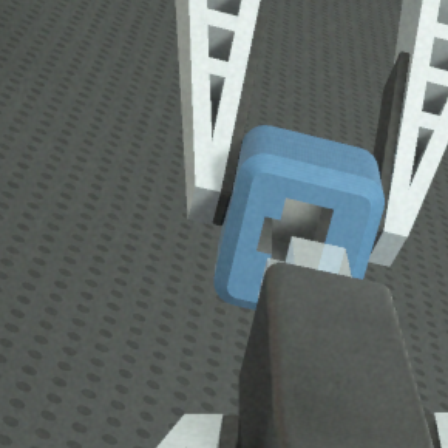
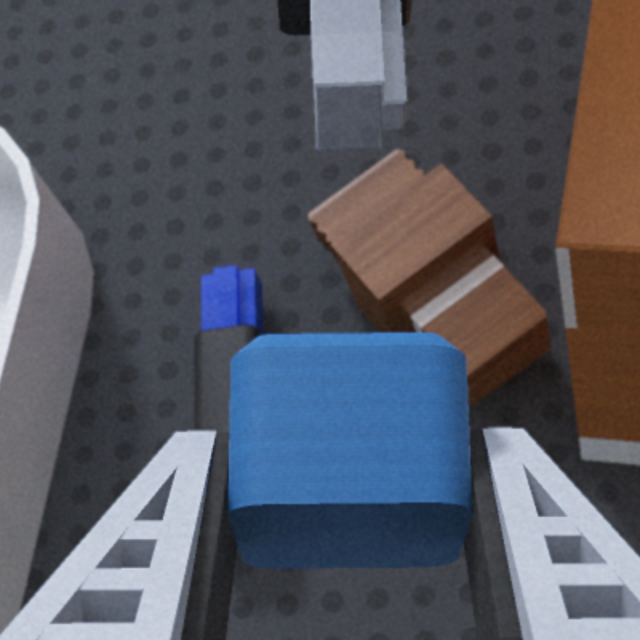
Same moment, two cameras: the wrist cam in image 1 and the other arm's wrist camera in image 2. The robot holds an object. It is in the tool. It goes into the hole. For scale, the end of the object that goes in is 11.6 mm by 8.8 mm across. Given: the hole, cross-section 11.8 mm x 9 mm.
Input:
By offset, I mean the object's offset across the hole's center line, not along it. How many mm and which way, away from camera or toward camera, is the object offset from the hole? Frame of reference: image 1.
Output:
3.9 mm toward the camera.
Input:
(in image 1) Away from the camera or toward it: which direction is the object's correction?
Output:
Away from the camera.
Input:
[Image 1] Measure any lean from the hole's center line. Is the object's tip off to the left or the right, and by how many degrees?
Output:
The left, 2°
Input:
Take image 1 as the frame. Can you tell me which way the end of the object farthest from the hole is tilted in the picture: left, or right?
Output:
Right
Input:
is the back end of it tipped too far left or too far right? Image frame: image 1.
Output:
right
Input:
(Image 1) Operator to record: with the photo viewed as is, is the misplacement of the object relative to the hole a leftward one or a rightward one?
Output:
Rightward
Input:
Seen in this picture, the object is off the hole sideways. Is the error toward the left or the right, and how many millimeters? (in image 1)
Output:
Toward the right, 0.8 mm
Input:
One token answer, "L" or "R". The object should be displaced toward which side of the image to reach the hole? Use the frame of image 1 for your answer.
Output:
L
